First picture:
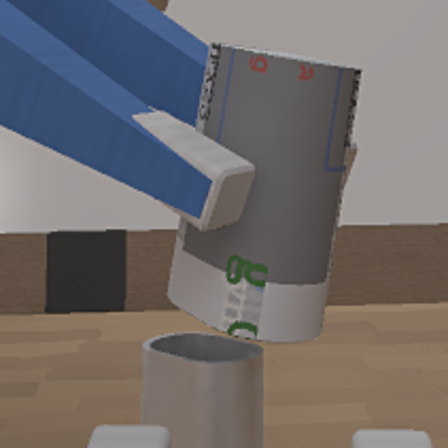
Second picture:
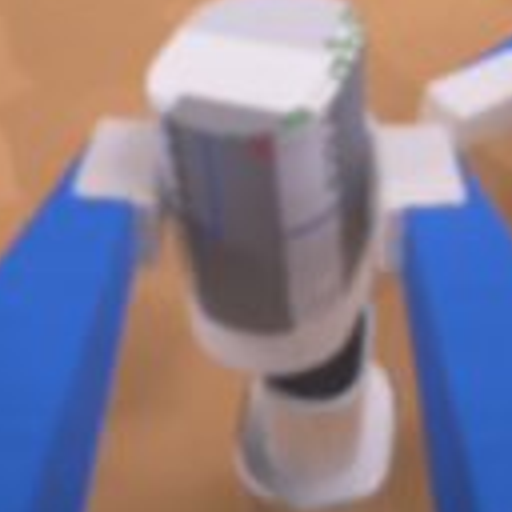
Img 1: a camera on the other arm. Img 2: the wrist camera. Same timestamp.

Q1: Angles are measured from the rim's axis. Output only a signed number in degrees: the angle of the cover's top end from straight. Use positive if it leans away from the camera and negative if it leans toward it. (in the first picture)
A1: -3
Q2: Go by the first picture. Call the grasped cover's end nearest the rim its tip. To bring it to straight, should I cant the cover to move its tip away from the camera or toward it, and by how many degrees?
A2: Tip toward the camera, 3°
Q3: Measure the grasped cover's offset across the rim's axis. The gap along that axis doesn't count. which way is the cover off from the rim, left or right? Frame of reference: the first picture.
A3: right
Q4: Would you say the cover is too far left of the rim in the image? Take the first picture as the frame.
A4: No
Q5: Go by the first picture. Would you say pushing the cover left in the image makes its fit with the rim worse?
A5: No
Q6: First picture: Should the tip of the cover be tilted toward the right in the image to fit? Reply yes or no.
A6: yes
